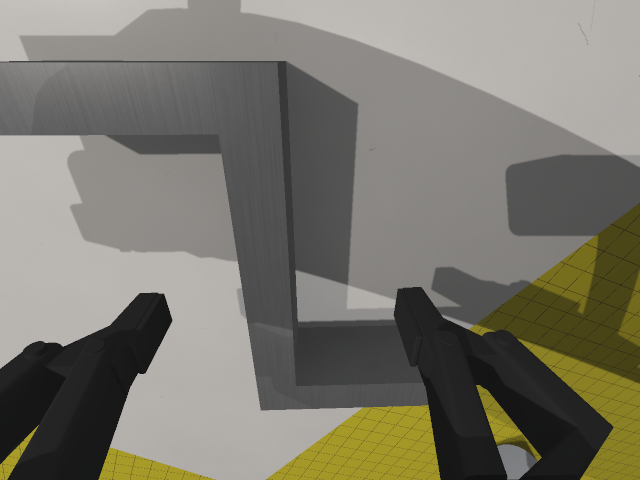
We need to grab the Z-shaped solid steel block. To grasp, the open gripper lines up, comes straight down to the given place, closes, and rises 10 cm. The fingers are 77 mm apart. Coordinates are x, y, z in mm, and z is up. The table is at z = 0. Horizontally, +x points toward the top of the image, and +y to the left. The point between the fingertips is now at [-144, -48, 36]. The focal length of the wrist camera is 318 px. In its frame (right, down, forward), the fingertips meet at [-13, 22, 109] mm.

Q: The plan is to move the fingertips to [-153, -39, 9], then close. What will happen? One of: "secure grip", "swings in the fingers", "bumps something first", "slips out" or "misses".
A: secure grip
